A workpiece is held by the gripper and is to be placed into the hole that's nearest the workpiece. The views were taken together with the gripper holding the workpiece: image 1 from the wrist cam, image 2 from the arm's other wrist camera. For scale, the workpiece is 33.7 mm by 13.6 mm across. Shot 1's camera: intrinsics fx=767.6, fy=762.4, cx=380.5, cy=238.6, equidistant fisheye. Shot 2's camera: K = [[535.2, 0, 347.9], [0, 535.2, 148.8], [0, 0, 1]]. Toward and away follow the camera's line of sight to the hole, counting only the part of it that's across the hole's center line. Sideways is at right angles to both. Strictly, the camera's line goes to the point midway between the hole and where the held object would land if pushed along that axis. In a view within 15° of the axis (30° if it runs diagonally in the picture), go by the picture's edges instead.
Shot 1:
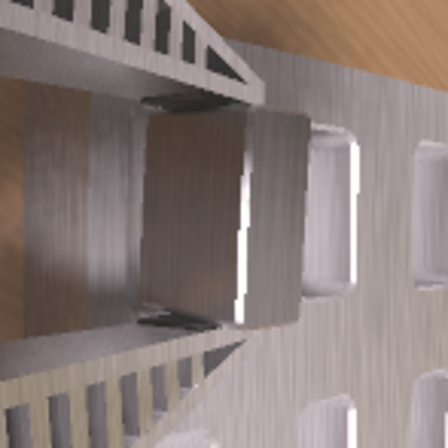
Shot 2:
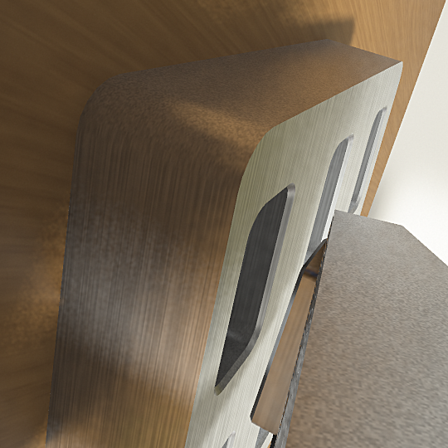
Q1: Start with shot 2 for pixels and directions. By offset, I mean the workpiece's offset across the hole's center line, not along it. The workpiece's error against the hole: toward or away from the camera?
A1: Toward

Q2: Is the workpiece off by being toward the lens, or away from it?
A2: Toward the lens, 5.9 mm.

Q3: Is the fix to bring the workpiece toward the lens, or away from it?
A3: Away from the lens, 5.9 mm.

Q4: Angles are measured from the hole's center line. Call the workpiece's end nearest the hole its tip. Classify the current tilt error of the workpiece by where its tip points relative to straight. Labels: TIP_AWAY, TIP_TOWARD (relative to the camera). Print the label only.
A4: TIP_TOWARD

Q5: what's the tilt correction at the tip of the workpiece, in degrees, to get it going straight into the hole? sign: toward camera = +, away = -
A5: -2°

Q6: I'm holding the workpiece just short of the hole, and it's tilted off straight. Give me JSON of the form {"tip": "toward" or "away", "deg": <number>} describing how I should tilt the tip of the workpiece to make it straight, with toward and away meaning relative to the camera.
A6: {"tip": "away", "deg": 2}

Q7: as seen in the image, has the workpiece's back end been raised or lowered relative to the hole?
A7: it's been lowered.

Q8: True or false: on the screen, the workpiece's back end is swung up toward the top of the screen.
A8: False

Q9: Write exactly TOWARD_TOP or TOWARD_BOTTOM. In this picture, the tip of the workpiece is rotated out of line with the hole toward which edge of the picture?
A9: TOWARD_TOP

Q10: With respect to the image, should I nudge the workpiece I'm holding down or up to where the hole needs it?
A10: up

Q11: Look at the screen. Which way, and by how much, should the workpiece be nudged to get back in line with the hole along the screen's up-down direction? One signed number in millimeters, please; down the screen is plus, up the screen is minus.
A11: -4.3 mm

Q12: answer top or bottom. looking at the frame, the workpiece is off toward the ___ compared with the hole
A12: bottom
